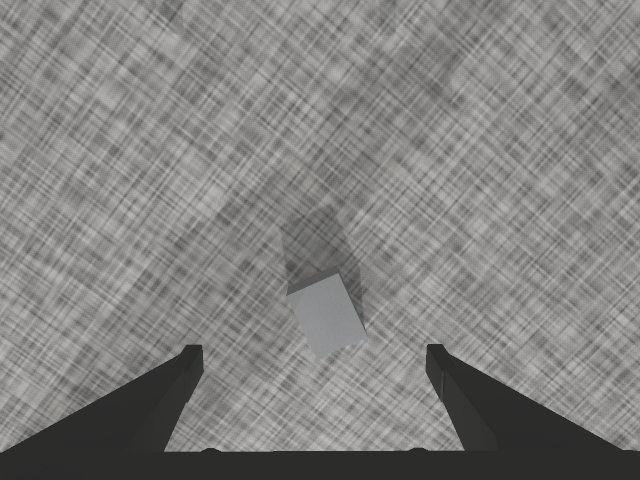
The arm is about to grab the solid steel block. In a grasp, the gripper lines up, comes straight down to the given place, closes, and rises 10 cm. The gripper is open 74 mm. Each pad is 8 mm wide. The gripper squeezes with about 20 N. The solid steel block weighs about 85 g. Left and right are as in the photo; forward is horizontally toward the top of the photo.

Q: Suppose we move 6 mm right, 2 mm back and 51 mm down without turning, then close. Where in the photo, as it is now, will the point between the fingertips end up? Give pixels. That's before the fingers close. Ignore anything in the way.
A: (327, 309)

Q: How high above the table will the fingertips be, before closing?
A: 6 mm

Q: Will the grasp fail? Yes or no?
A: No
